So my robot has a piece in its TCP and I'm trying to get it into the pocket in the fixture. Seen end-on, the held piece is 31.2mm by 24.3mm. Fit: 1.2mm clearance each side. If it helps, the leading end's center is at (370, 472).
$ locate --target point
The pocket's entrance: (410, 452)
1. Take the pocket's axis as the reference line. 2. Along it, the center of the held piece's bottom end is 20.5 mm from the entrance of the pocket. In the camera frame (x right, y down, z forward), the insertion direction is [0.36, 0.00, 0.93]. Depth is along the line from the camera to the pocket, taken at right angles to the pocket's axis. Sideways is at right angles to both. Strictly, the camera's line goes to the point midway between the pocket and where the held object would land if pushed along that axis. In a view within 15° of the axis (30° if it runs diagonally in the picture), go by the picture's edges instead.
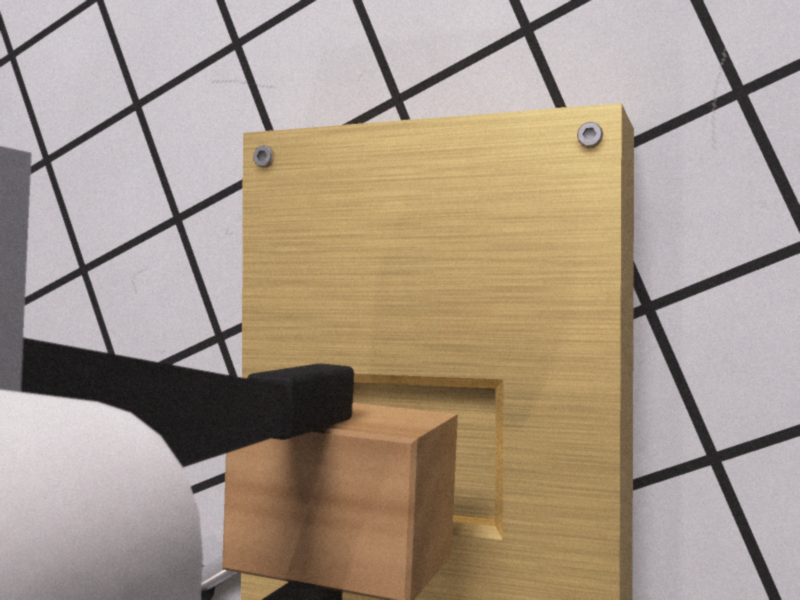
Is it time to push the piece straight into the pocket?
No. Swing the piece's tail end 2.5° toward the top of the picture, pivoting on its leading end. Turn it 3.0° counterclockwise, as seen from its tail end. Then push it straight in.

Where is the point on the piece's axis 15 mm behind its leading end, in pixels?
(335, 494)

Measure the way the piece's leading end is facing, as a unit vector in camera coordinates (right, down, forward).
[0.33, -0.03, 0.94]

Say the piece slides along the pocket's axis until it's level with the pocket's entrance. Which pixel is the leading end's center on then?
(410, 453)

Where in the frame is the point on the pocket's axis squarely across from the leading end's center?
(370, 472)
